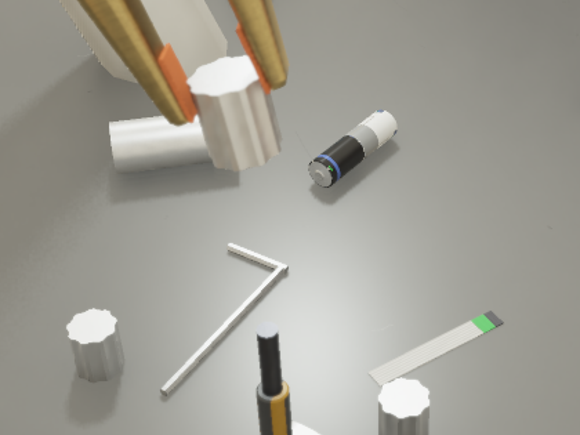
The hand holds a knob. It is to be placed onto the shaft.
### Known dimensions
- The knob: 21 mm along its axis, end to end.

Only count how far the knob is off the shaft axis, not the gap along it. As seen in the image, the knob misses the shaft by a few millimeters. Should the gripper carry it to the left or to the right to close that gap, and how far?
To the right, 1.1 mm

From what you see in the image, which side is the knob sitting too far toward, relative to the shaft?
The left

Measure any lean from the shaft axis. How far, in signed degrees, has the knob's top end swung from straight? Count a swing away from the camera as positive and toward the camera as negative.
+5°

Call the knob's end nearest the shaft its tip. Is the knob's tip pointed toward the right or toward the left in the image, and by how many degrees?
Toward the right, 9°

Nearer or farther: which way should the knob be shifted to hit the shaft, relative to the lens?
Nearer

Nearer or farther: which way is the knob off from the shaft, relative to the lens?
Farther
